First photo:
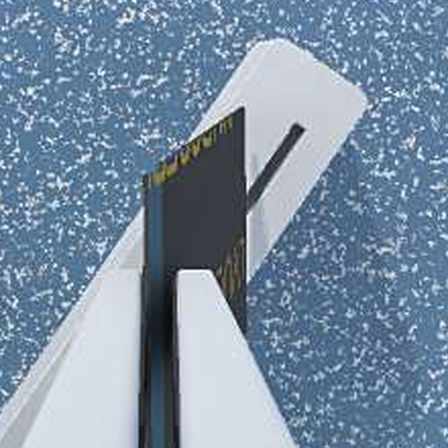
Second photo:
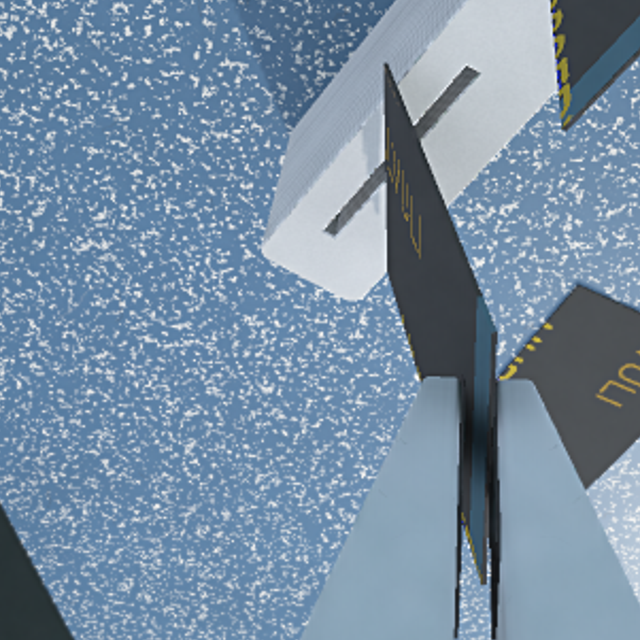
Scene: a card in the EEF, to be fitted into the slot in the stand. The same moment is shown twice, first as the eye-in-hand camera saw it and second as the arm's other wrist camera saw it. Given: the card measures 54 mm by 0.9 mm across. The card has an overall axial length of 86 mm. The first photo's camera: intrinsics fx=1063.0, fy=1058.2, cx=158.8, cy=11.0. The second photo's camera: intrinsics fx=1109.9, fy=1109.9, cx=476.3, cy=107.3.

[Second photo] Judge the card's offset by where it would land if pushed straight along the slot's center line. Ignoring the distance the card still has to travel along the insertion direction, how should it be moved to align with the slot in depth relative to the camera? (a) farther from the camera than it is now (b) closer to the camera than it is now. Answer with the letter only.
b
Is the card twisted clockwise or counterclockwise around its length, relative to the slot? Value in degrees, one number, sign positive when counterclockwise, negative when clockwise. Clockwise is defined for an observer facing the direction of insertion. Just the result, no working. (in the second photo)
+35
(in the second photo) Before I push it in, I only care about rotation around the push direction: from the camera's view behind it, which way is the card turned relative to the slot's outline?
Counterclockwise
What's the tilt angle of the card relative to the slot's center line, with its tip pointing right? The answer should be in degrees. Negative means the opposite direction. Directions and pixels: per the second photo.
-14
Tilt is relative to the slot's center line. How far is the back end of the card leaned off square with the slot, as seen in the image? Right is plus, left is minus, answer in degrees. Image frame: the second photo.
14°
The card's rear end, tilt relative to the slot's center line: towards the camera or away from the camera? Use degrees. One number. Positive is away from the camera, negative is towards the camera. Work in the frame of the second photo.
-6
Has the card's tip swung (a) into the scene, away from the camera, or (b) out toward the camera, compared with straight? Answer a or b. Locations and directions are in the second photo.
a
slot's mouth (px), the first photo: (235, 222)
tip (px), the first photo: (244, 218)
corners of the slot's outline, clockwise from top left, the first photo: (295, 122), (306, 130), (174, 322), (163, 315)
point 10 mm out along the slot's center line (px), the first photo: (238, 229)
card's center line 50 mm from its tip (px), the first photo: (197, 278)
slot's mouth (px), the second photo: (397, 156)
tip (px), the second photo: (387, 172)
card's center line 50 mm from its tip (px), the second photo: (437, 319)
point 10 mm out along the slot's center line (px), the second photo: (393, 184)
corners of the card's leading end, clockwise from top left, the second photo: (383, 68), (387, 68), (390, 266), (386, 266)
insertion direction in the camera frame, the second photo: [0.01, -0.56, 0.83]
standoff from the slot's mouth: 4.0 mm
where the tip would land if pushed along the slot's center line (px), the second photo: (388, 161)
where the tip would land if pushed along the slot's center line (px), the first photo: (243, 216)
